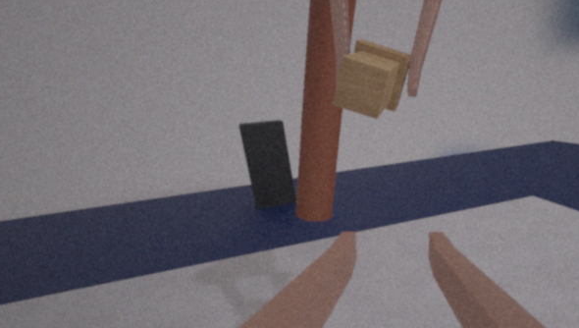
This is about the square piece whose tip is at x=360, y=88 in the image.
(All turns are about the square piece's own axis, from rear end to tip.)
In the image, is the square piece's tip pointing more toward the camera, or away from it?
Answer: toward
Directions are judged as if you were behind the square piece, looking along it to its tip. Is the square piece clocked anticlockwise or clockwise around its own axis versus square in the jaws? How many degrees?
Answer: anticlockwise, 14°
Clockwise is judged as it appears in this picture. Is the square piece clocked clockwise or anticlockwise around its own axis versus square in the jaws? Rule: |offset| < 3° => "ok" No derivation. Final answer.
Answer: clockwise
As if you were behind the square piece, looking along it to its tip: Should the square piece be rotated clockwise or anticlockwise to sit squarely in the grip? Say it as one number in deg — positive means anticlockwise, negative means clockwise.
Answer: -14
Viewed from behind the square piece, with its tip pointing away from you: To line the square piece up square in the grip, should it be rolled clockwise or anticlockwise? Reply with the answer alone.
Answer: clockwise
